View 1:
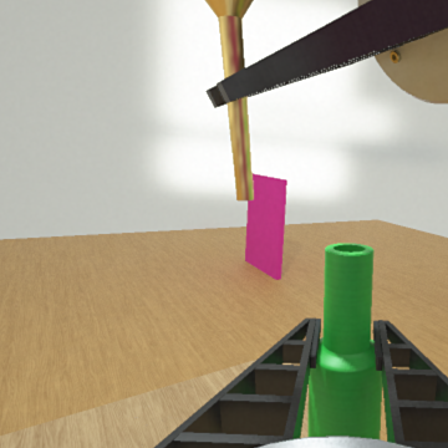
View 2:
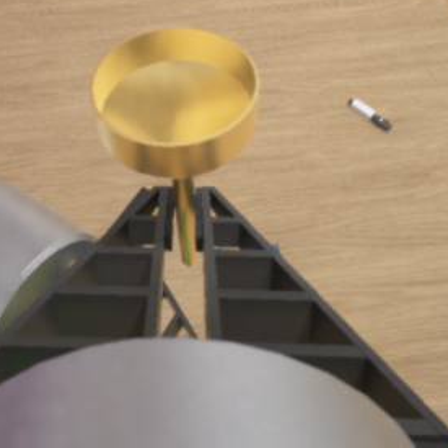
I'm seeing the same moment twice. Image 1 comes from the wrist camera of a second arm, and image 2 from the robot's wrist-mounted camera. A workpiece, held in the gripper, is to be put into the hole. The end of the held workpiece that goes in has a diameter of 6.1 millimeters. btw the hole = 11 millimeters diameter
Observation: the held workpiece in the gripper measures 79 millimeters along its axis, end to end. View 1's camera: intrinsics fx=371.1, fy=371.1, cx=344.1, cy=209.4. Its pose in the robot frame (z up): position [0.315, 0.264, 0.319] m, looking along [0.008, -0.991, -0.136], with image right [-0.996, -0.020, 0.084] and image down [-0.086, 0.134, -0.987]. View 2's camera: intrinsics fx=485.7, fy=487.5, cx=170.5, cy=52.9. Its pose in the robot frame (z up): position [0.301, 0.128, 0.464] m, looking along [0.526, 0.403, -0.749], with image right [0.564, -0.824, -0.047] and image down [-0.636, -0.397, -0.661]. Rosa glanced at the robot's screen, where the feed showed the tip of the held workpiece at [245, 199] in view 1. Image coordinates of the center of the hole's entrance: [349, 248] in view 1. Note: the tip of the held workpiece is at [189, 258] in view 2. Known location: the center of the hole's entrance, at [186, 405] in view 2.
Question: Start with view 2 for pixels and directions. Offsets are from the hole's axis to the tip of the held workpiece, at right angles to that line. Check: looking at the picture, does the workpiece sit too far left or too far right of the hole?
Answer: Too far right

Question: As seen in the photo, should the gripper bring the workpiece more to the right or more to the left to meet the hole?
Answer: It should bring it more to the left.

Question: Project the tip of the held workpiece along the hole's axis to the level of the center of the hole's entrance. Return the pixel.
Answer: [188, 279]

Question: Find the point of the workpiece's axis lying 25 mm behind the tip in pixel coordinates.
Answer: [185, 216]

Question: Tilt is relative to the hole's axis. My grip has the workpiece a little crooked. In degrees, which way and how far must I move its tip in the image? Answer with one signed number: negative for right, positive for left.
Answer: 3°

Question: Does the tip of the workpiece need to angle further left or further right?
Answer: Further left

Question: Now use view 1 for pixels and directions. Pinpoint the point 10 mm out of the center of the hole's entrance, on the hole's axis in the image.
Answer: [350, 219]

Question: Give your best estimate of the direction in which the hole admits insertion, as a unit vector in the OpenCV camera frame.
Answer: [-0.03, 0.99, 0.13]

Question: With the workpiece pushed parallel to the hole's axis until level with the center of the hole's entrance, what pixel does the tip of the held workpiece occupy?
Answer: [246, 260]

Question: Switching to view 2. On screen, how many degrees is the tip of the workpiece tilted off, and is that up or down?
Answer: 5°, down

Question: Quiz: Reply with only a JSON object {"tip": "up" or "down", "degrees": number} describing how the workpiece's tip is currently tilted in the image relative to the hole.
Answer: {"tip": "down", "degrees": 5}

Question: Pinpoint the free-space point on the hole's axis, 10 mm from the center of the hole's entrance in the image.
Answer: [187, 398]

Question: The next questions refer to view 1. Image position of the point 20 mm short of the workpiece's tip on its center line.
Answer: [239, 127]

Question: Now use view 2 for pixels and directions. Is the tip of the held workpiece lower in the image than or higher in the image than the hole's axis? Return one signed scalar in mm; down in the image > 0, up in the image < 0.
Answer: -35.4

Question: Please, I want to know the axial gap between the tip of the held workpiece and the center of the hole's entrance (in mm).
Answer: 17.9
